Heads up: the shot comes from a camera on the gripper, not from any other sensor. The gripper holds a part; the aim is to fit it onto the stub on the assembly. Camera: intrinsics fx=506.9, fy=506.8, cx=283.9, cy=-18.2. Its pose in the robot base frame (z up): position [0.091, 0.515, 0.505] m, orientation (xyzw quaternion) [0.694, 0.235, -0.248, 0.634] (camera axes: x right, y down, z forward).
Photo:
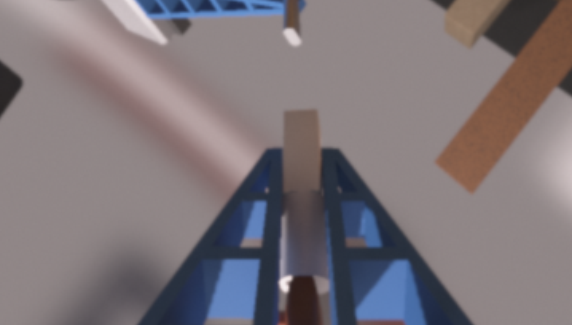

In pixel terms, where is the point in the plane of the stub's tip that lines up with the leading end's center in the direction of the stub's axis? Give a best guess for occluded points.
(299, 50)

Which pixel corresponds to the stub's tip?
(292, 36)

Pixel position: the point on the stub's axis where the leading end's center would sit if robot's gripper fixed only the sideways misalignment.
(294, 109)

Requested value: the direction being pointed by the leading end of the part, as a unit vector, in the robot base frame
[-0.46, -0.67, -0.58]

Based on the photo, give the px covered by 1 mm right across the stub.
3.0

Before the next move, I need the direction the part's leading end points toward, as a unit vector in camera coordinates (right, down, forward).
[0.02, -0.68, 0.73]

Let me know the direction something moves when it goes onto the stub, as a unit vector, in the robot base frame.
[-0.45, -0.71, -0.53]

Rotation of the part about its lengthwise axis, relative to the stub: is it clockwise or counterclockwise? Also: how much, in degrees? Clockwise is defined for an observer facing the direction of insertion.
18.6 degrees clockwise

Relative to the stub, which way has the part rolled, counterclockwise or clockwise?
Clockwise

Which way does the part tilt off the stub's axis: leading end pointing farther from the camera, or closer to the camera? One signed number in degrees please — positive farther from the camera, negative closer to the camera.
-3.3

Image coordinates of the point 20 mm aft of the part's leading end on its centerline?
(303, 189)

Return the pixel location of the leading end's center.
(303, 123)

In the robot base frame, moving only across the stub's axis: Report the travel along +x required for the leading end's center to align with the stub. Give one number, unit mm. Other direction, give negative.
-4.9

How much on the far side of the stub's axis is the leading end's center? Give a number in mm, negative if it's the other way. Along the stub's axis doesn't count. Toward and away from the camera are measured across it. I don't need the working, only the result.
6.6

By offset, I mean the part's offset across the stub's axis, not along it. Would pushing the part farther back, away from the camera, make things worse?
Yes

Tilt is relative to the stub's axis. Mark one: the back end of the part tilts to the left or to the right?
left

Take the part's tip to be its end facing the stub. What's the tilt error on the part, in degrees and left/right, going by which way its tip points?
1.8° right
